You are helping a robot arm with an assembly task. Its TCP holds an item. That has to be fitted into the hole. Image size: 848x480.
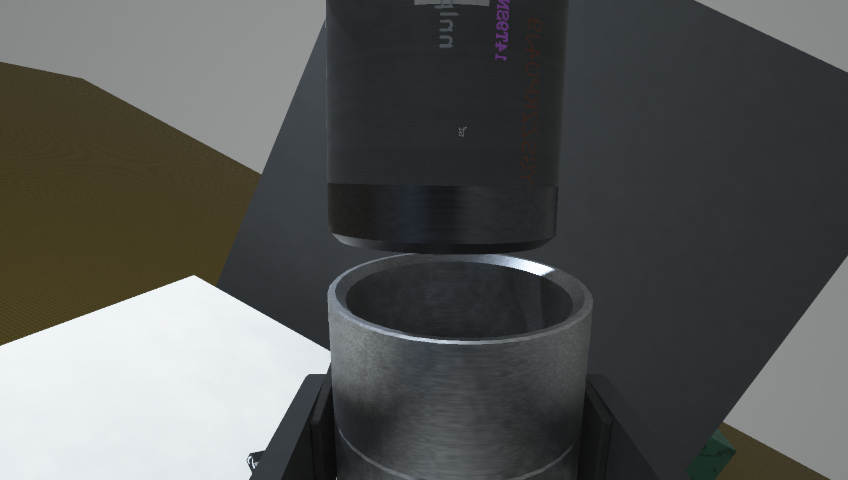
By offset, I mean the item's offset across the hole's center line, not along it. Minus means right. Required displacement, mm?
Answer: -3.6 mm
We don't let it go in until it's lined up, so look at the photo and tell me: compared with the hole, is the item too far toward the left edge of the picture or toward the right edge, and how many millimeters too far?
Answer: Toward the left edge, 3.6 mm
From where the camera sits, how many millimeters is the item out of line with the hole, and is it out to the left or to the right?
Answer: 3.6 mm, to the left
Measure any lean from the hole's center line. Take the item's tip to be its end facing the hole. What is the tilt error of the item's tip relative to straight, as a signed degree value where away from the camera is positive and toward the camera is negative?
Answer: -7°
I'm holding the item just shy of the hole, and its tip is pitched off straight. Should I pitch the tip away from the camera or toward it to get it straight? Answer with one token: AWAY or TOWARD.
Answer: AWAY
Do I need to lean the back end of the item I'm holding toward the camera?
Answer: Yes.
